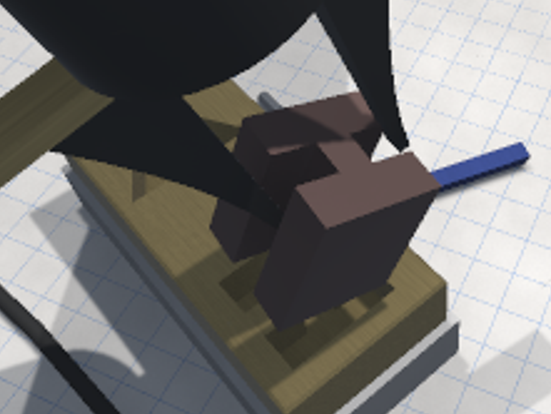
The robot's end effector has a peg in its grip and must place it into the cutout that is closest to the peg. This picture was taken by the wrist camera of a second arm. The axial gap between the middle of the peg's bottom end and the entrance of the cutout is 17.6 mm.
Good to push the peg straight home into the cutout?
No. Swing the peg's tail end 23° left, pivoting on its bottom. Twist it 4° counterclockwise, as seen from its tail end. Then push it straight in.
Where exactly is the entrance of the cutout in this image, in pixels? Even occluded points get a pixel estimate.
(306, 285)
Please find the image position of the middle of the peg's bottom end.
(298, 256)
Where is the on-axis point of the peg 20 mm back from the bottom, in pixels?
(317, 214)
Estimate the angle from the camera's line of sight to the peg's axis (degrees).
40°
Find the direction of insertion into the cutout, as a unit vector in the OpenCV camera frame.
[0.02, 0.61, 0.79]
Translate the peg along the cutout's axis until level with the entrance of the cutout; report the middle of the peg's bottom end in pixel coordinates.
(306, 285)
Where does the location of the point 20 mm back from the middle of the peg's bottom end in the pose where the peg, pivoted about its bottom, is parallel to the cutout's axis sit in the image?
(289, 219)
